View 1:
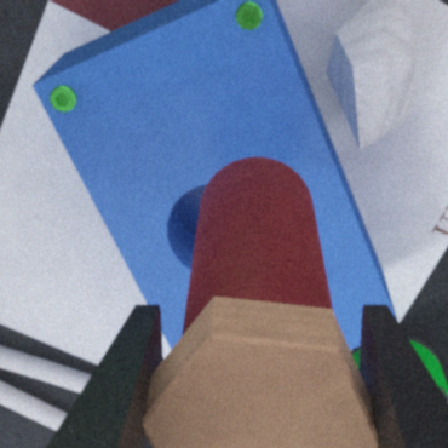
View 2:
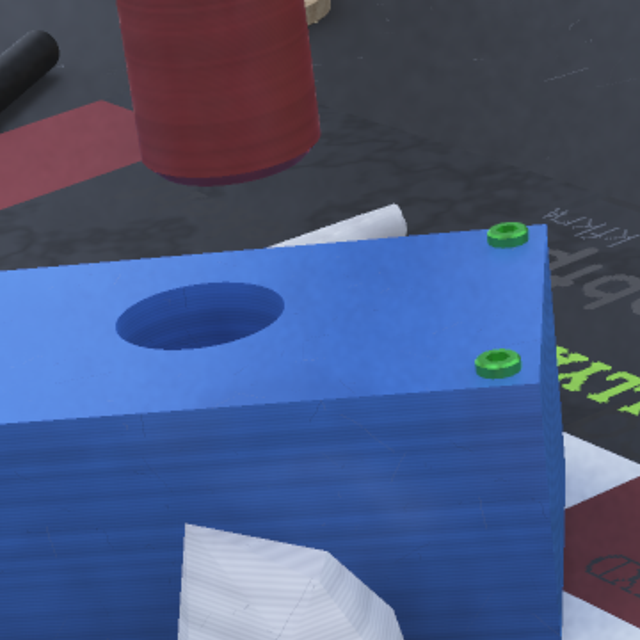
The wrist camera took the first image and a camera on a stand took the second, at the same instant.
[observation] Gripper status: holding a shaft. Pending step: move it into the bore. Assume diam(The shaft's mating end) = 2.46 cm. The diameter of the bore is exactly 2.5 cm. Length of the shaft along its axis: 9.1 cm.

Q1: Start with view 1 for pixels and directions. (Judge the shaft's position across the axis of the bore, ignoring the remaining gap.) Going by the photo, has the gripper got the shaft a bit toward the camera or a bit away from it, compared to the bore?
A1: A bit toward the camera, 16.4 mm.

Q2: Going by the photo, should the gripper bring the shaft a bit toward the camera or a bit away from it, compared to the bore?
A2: A bit away from the camera, 16.4 mm.

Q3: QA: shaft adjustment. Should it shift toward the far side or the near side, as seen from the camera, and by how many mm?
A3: Far side, 16.4 mm

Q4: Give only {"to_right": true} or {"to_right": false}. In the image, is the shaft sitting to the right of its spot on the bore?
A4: {"to_right": true}

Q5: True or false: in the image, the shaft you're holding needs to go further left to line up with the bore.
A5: True
